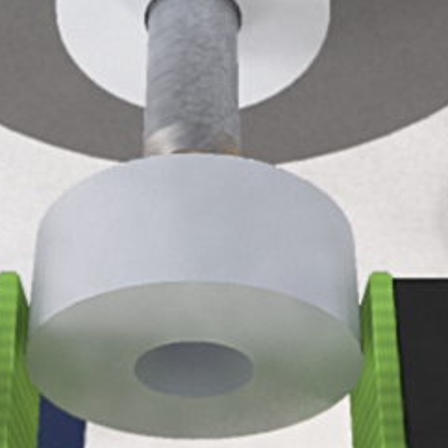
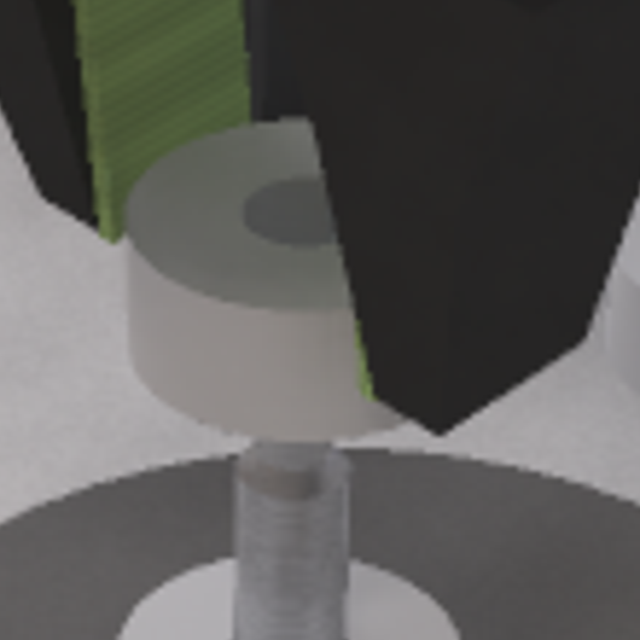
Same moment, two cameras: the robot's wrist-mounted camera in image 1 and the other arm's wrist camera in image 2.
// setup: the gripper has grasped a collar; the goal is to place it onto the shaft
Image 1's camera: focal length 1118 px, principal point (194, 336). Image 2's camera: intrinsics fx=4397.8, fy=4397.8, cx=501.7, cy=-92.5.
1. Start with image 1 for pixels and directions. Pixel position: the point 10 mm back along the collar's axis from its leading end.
(194, 369)
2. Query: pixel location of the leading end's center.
(195, 250)
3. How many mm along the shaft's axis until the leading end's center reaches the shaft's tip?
8.4 mm
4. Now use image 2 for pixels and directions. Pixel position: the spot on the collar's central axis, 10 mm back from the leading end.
(306, 213)
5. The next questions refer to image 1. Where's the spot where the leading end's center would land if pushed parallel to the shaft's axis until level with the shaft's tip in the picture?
(196, 164)
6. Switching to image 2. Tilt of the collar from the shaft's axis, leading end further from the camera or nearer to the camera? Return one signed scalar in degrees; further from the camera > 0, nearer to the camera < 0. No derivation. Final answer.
1.2
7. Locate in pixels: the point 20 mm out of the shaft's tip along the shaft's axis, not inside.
(299, 190)
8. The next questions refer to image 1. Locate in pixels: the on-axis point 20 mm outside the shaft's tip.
(188, 392)
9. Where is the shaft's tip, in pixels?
(191, 169)
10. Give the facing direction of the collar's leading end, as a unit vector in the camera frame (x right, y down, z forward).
[0.01, -0.87, 0.49]
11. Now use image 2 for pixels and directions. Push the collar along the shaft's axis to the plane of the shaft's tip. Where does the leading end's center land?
(304, 448)
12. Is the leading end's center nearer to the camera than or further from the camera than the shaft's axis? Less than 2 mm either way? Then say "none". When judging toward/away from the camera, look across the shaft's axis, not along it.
none
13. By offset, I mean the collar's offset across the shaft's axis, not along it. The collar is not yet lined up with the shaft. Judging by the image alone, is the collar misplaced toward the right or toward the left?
Toward the right
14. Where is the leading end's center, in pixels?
(306, 342)
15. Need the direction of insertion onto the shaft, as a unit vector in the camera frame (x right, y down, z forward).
[-0.04, 0.89, 0.45]
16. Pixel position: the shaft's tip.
(294, 449)
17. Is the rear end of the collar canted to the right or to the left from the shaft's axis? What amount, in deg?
1.3° left
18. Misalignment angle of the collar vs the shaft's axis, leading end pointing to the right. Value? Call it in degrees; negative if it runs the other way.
1.3
